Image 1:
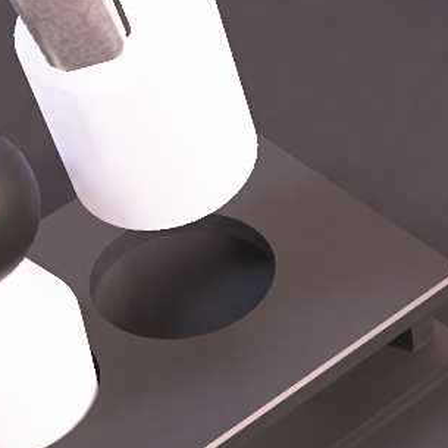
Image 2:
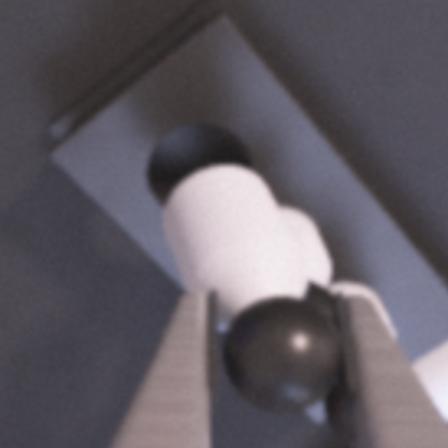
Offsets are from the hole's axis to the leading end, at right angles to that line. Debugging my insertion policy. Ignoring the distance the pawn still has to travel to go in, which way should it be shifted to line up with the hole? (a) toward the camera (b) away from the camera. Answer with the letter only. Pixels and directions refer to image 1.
b
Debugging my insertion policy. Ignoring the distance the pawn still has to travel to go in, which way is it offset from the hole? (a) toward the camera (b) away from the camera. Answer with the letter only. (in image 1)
a
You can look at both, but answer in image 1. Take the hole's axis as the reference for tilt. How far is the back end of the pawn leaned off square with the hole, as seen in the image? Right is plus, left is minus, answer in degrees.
-6°
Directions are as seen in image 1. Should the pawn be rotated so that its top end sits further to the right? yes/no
yes
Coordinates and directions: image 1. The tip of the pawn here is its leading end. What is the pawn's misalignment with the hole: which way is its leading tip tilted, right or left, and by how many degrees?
Right, 6 degrees
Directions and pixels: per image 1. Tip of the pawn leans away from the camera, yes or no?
Yes
